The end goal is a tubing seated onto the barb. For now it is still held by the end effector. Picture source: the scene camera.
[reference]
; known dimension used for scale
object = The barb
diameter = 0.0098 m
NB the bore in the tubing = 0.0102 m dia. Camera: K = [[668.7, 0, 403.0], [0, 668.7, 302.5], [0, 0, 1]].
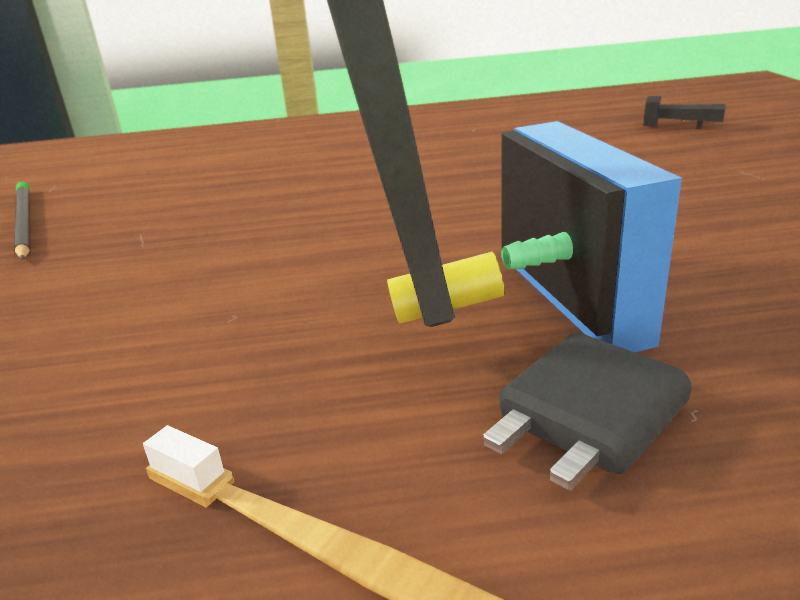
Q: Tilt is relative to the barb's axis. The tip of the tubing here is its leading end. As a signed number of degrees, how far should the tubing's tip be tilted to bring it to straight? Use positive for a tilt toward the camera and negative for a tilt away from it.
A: -15°
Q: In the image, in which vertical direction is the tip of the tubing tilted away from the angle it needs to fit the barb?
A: Up
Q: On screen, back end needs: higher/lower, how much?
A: Higher, 3°
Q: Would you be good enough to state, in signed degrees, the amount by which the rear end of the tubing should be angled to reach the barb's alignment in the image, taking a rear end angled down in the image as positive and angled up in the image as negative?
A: -3°
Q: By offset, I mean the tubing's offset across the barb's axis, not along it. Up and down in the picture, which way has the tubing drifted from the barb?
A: Down
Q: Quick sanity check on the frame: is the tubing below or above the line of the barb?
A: Below
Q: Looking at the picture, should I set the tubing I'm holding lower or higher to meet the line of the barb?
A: higher
